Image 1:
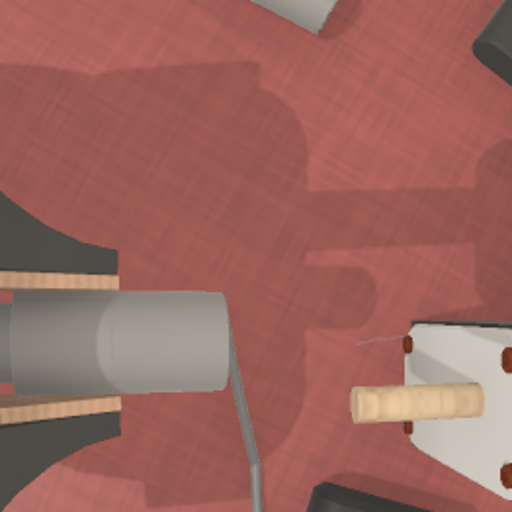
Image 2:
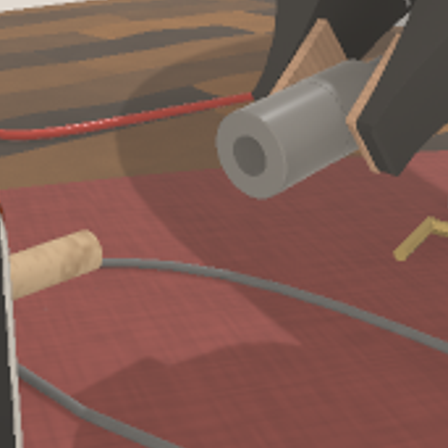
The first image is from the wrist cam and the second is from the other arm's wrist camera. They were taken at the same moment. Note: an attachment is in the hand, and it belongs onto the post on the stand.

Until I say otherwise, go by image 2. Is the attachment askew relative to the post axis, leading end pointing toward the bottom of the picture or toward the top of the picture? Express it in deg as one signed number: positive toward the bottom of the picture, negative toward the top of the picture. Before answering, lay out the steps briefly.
Leading end at (249,156)
30 mm back along its center line: (350,104)
If it were straight, that would be at (350,125)
The difference has a component of 19.2 px toward the top of the picture
At about 5.27 px/mm, that's 19.2 / 5.27 = 3.6 mm
Its back end leans asin(3.6 / 30) = 7° that way, so its leading end points toward the bottom of the picture
So: +7
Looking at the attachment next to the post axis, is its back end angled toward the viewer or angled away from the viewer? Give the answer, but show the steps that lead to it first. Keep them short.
Leading end at (249,156)
30 mm back along its center line: (350,104)
If it were straight, that would be at (350,125)
The difference has a component of 7.3 px toward the viewer
At about 4.12 px/mm, that's 7.3 / 4.12 = 1.8 mm
Its back end leans asin(1.8 / 30) = 3° that way, so its leading end points away from the viewer
So: Toward
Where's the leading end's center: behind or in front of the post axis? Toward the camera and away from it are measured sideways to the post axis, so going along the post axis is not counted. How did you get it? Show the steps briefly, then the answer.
Image 2: leading end at (249,156), post at (89,249)
Image 1: leading end at (221,341), post at (354,405)
Let g be the gap along the axis, d the offset away from image 2's camera, and s the offset downward in image 2
s ≈ -6.4 mm
In image 2 it looks 31.0 mm out along the axis: 0.81 g - 0.58 d - 0.01 s = 31.0
In image 1 it looks 21.2 mm out along the axis: 0.97 g + 0.13 d + 0.18 s = 21.2
Solving: g = 25.4 mm, d = -17.8 mm
So: In front
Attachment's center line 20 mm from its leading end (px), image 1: (99,342)
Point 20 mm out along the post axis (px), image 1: (249,408)
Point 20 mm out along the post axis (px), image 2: (173,219)
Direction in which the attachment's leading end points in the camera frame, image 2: [-0.78, 0.43, -0.46]
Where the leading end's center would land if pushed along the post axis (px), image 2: (140,190)
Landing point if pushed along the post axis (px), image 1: (372,340)
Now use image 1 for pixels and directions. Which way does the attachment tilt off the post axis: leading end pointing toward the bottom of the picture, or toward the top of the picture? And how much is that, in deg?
1° up
